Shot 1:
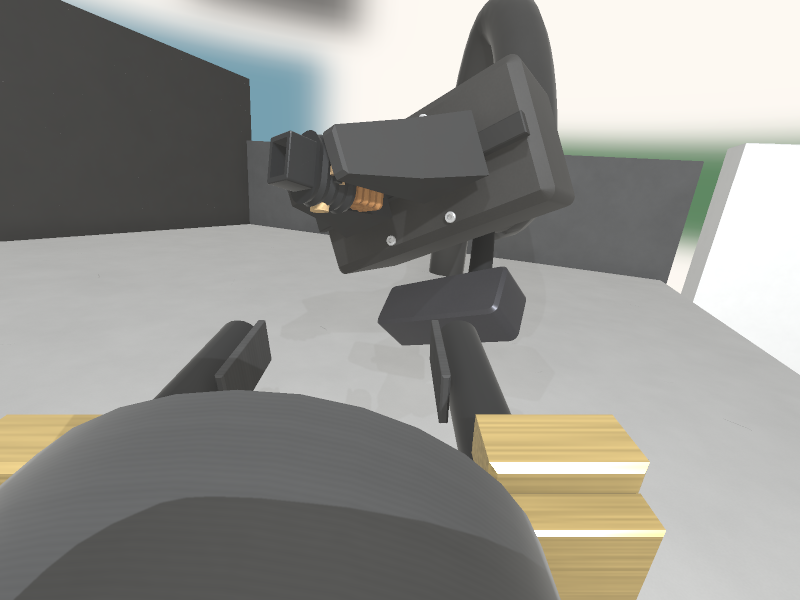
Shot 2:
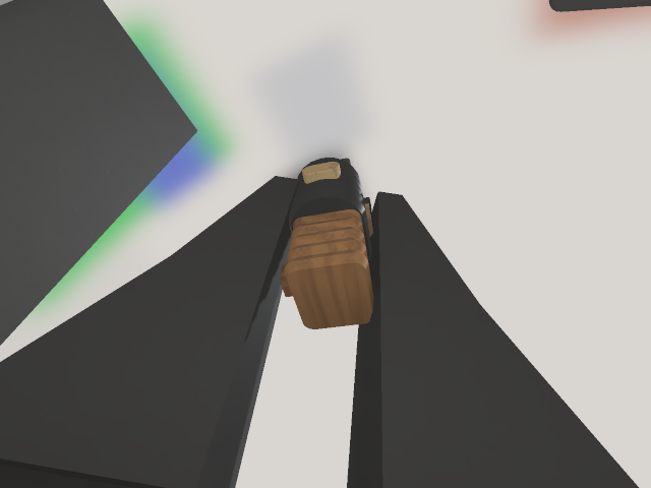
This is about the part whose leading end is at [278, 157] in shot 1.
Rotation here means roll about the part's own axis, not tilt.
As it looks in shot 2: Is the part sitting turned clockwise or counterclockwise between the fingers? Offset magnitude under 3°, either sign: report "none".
Counterclockwise
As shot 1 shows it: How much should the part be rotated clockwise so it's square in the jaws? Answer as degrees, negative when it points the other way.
-18
